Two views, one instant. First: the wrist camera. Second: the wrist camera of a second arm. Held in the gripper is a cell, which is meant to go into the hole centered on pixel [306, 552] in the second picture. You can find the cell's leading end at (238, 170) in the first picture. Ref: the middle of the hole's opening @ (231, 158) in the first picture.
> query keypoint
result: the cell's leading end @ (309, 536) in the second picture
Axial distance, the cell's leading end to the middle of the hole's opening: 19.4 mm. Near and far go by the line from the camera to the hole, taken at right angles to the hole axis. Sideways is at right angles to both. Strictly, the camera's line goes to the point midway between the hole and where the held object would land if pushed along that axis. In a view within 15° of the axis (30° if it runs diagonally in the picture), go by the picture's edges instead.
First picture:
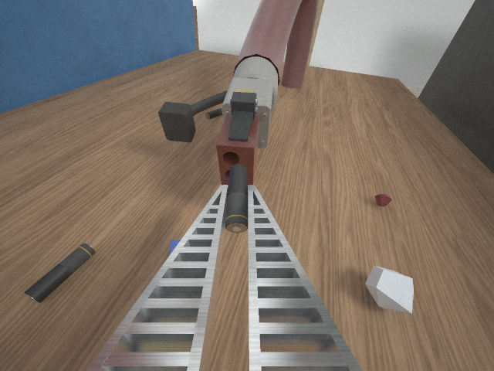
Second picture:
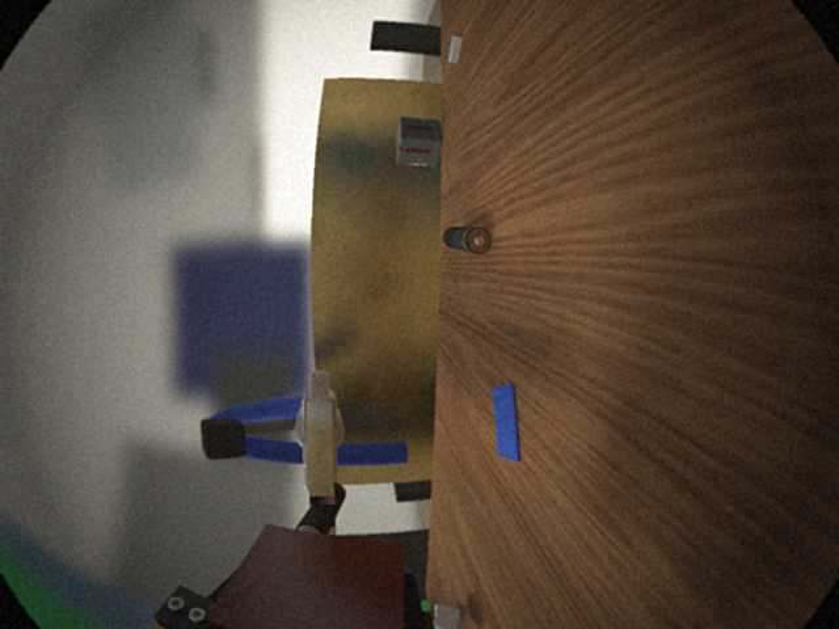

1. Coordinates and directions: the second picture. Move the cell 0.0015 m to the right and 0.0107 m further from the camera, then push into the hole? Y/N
No. That move goes the wrong way. Swing the cell's back end 4° to the left and 6° nearer to the camera, pivoting on its leading end. Move the cell 0.0015 m to the right and 0.0107 m nearer to the camera. Then guide it straight in.
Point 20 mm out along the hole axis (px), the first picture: (227, 175)
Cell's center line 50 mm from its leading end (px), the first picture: (236, 228)
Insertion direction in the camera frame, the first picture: [0.12, -0.74, 0.66]
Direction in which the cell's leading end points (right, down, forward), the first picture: [0.00, -0.77, 0.64]
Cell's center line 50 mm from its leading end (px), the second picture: (334, 492)
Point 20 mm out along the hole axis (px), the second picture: (318, 522)
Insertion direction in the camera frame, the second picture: [0.04, 0.02, -1.00]
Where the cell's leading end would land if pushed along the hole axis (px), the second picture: (296, 565)
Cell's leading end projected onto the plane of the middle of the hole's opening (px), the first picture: (242, 154)
